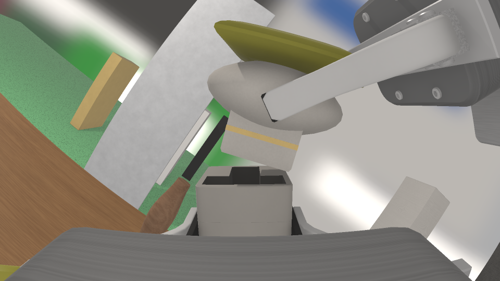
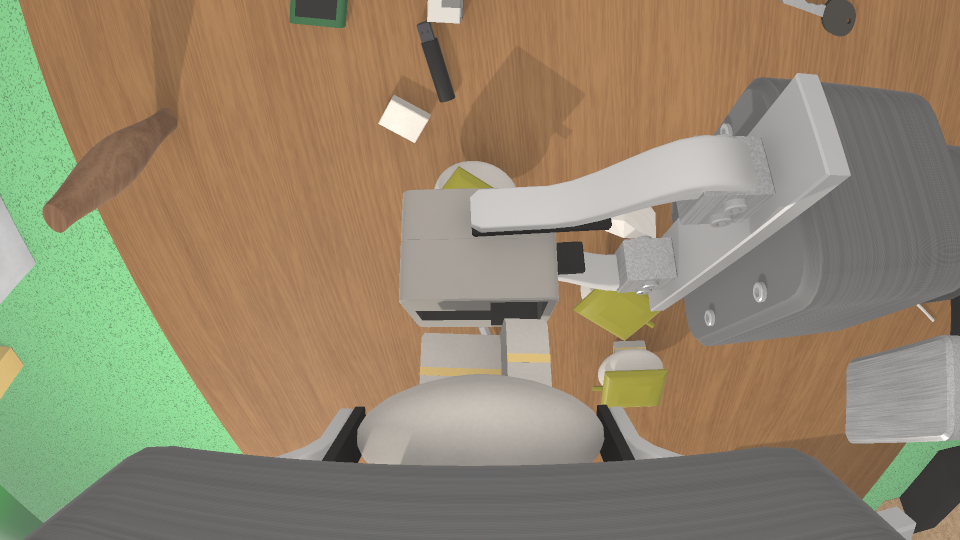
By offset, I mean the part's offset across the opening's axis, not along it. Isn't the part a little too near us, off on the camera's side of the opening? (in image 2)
Yes

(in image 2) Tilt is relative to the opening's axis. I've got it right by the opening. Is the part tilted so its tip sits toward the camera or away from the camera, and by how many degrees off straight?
Tip away from the camera, 16°

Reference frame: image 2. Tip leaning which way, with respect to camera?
Away from the camera.

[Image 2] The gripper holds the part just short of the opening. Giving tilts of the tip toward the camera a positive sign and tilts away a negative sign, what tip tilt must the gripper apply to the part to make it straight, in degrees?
+16°

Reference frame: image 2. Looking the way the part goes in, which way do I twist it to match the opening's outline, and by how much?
Counterclockwise, 7°

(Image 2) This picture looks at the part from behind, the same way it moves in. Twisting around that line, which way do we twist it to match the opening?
Counterclockwise.

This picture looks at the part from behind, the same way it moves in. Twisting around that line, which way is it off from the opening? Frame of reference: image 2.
Clockwise.
